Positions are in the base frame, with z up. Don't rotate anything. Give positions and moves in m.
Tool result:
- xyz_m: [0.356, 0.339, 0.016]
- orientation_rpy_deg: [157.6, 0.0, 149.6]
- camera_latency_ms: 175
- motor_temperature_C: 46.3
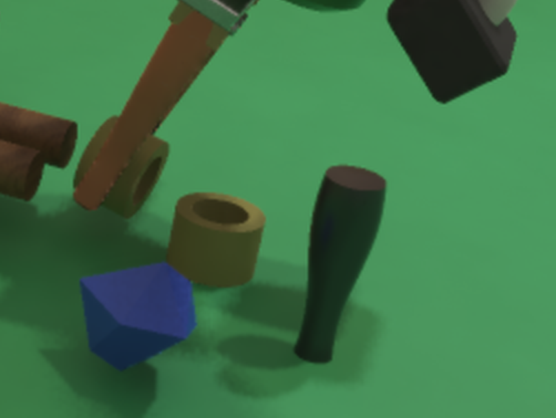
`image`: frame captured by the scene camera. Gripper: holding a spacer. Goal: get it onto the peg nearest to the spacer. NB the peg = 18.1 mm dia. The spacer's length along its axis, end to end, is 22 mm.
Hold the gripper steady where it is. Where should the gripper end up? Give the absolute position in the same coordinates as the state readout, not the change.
[0.356, 0.339, 0.016]
